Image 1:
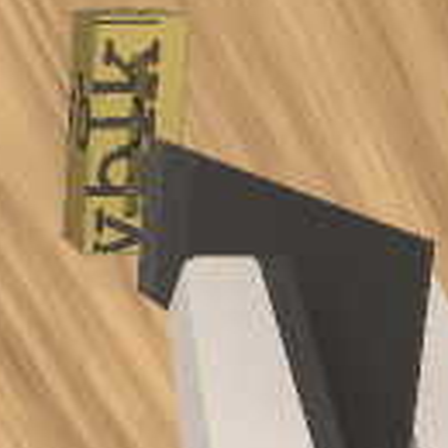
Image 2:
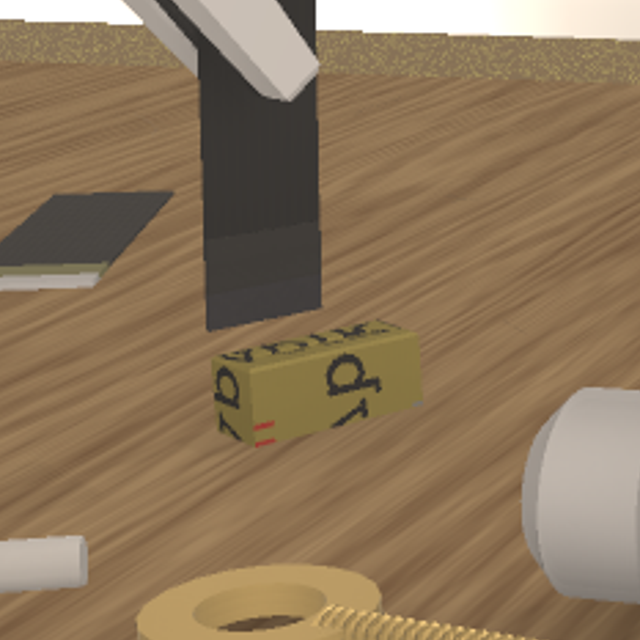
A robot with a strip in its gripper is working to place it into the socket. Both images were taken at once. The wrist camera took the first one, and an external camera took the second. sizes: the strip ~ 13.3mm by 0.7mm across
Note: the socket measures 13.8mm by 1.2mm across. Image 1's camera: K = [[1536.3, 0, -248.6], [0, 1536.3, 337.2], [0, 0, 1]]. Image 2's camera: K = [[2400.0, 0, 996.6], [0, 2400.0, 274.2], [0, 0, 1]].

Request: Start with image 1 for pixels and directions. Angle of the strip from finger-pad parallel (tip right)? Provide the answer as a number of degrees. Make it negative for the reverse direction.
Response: -7
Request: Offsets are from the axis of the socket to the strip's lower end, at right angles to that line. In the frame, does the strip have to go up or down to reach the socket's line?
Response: It has to go up in the frame.
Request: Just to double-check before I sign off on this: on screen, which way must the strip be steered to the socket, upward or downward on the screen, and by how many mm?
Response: Upward, 6 mm
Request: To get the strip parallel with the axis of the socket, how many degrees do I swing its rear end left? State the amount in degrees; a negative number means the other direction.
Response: 5
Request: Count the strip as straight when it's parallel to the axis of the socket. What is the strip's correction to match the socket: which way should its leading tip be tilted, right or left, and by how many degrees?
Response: Right, 5 degrees
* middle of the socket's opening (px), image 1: x=137, y=138
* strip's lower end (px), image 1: x=145, y=214
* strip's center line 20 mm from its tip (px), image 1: x=245, y=266
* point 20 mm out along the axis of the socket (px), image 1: x=210, y=178
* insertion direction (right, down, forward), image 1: [-0.02, -0.27, 0.96]
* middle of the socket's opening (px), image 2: x=316, y=343
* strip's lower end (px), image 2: x=265, y=319
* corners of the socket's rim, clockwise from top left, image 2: x=255, y=355, x=368, y=329, x=374, y=331, x=261, y=357
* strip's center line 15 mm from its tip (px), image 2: x=261, y=183
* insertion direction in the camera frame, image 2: [0.00, 0.97, 0.24]
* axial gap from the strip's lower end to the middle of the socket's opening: 4 mm
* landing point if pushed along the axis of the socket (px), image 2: x=268, y=354
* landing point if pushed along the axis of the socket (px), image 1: x=133, y=205
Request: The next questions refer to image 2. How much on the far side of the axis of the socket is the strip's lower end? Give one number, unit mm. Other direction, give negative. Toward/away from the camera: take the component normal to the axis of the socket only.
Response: -3
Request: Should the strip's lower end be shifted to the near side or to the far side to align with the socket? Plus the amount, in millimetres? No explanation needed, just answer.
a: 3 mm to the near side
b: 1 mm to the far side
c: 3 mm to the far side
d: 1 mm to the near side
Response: c
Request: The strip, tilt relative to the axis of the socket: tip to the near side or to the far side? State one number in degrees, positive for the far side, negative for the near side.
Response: 4
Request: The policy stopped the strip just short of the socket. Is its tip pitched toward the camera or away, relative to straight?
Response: Its tip is pitched away from the camera.
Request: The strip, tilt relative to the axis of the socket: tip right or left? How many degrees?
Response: 3° left
